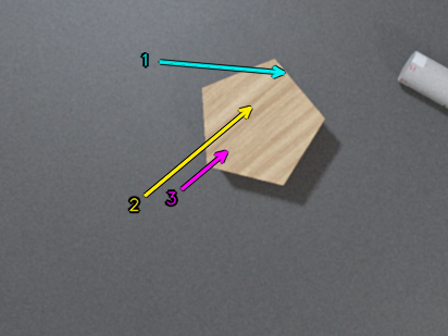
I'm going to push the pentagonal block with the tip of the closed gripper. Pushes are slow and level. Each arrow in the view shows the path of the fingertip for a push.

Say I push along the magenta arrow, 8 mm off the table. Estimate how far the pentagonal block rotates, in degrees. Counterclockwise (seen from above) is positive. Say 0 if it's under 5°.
0
